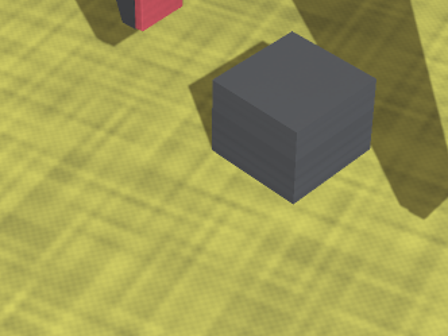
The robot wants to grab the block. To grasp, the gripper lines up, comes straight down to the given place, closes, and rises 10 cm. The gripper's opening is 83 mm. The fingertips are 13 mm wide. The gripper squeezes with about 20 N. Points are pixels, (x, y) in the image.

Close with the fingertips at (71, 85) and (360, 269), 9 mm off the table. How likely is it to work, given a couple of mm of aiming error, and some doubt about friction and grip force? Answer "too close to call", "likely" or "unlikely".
unlikely
